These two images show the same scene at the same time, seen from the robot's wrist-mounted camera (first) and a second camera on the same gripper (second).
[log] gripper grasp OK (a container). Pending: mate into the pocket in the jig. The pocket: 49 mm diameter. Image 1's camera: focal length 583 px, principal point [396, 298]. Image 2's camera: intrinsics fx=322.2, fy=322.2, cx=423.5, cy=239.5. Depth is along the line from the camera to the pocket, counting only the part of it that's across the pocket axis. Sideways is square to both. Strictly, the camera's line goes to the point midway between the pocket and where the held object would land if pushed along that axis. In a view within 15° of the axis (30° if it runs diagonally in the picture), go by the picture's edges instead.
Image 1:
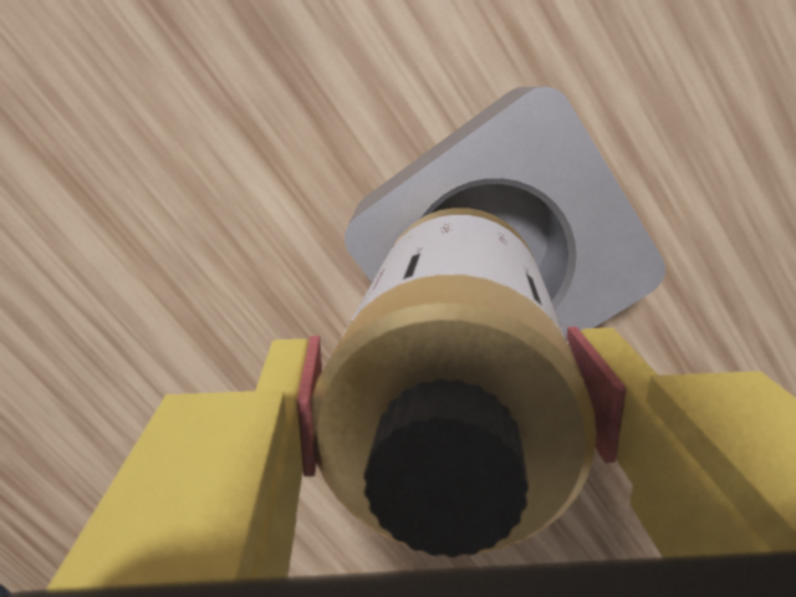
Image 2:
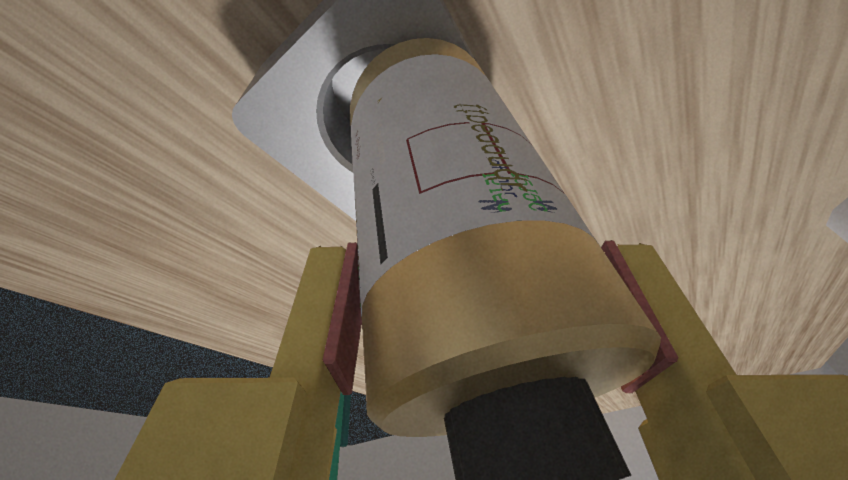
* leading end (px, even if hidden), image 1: [459, 282]
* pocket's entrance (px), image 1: [491, 263]
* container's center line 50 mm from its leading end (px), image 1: [454, 343]
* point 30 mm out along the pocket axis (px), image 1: [505, 295]
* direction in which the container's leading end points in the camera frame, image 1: [0.12, -0.31, 0.94]
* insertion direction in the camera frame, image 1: [0.03, -0.34, 0.94]
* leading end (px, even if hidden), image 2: [420, 113]
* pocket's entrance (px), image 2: [392, 125]
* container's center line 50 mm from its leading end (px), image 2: [454, 216]
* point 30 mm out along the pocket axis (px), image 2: [394, 177]
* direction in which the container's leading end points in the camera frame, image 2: [-0.17, -0.76, 0.63]
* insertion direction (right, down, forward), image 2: [-0.08, -0.75, 0.66]
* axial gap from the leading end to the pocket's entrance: 2.3 mm
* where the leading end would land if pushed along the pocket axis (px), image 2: [419, 109]
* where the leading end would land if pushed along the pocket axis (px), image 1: [458, 280]
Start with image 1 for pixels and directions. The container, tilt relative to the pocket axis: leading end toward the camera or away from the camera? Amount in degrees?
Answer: away, 4 deg
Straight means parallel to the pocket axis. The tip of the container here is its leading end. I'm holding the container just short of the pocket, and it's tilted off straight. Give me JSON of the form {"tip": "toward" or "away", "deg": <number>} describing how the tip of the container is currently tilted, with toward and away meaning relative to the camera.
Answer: {"tip": "away", "deg": 4}
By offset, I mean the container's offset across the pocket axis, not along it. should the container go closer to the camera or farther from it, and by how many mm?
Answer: closer to the camera, 1.9 mm
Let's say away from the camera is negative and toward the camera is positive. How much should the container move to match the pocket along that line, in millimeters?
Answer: +1.9 mm
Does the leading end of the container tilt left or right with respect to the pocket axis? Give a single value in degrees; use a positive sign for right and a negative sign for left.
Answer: 5
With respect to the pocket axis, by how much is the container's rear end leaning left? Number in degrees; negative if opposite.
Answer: 5
